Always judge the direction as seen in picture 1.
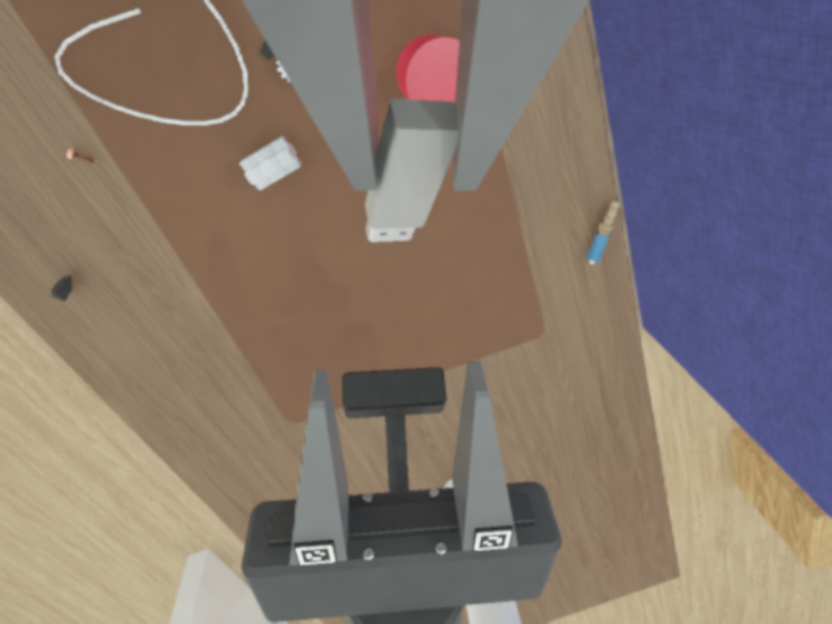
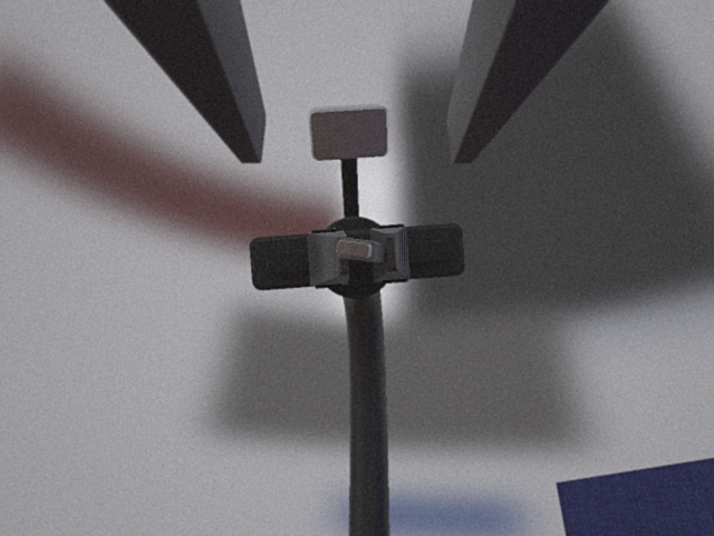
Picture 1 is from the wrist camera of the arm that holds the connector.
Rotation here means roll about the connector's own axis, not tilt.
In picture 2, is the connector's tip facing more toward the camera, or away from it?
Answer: toward
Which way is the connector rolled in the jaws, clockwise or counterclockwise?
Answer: counterclockwise
